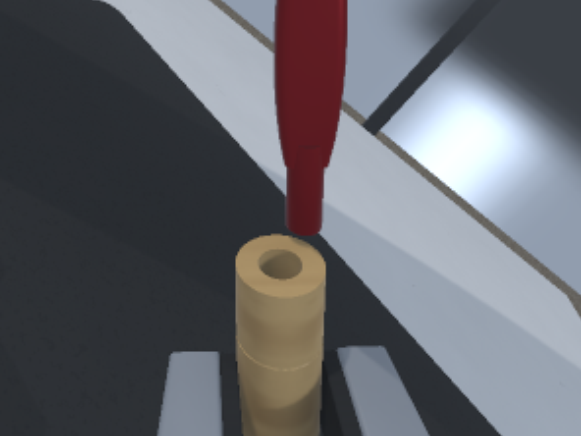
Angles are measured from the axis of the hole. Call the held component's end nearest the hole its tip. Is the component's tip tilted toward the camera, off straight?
Yes.
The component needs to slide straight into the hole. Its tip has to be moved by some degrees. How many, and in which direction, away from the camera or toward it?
3 degrees, away from the camera.
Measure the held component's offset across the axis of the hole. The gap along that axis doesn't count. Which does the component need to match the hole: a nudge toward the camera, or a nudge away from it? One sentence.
It needs a nudge toward the camera.
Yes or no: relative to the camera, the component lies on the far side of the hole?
Yes
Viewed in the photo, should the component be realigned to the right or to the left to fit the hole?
Left
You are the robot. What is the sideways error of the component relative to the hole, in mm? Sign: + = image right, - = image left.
+2.7 mm
